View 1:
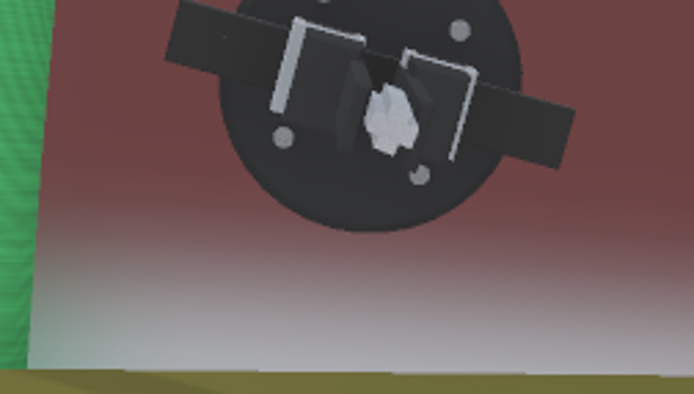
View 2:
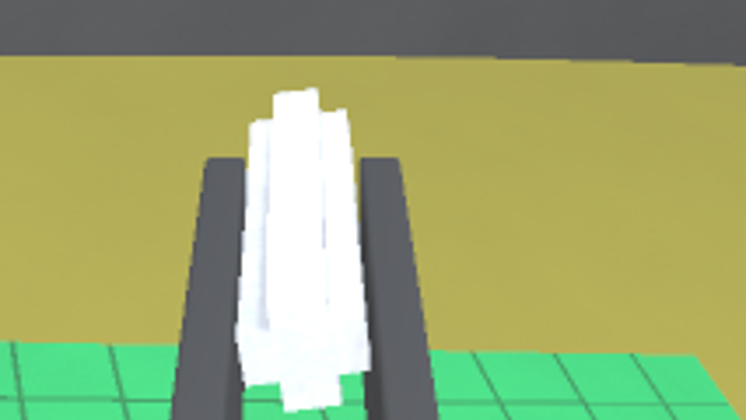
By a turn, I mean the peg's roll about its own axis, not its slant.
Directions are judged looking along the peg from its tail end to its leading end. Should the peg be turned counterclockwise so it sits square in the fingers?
No
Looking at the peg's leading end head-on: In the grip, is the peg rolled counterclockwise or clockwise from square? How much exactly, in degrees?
8° clockwise
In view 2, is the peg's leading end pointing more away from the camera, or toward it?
Away
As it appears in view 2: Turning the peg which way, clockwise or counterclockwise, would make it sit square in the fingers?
Clockwise
